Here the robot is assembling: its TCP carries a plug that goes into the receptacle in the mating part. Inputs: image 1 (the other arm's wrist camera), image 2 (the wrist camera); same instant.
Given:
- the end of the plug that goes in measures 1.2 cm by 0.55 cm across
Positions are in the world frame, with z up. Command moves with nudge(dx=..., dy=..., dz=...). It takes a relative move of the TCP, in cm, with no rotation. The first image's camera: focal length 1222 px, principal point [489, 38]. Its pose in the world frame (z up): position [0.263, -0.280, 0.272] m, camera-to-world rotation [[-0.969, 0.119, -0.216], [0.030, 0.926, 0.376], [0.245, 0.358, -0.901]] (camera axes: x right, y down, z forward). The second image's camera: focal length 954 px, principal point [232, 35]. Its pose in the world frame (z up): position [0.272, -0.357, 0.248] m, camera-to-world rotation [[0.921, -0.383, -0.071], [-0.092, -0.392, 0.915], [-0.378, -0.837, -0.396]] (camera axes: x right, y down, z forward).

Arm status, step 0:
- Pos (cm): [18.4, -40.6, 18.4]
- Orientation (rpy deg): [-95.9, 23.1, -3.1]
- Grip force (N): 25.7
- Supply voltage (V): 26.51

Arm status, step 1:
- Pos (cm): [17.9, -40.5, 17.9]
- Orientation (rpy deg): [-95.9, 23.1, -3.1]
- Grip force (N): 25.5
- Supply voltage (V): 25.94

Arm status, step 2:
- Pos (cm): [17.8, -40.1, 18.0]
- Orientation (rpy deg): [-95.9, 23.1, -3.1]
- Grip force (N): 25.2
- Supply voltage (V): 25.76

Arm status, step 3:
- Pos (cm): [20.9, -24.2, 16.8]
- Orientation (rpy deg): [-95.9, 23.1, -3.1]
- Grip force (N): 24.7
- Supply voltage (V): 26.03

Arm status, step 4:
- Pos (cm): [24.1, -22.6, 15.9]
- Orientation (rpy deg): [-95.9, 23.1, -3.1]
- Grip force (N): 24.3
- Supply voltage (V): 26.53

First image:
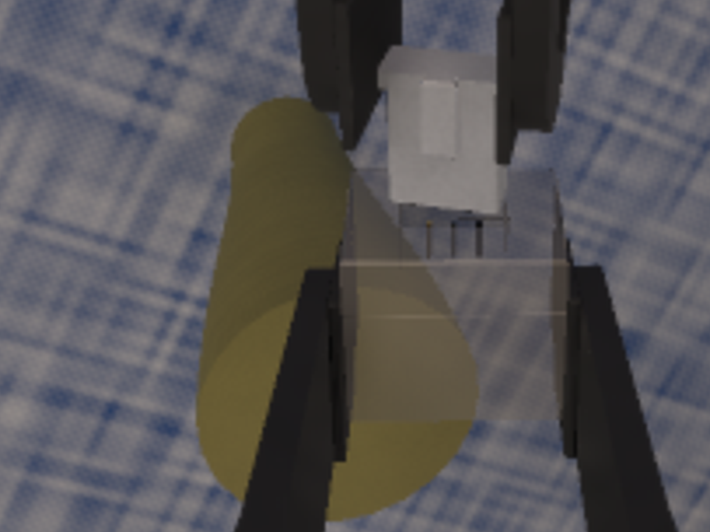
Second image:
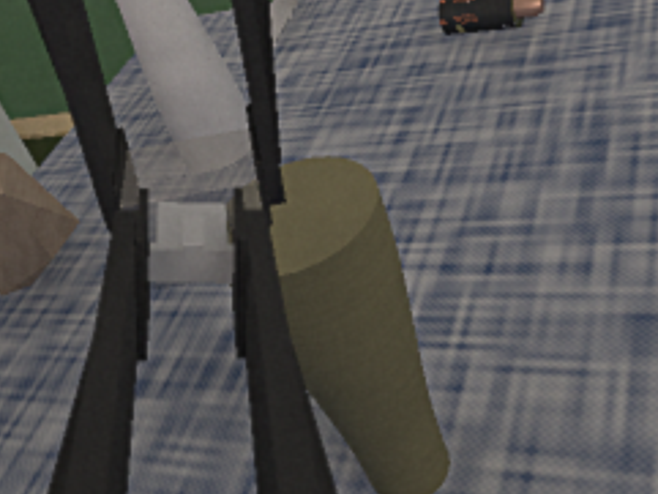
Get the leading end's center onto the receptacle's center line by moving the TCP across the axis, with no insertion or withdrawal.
nudge(dx=-0.3, dy=-0.1, dz=-1.0)
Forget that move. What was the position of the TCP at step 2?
[17.8, -40.1, 18.0]
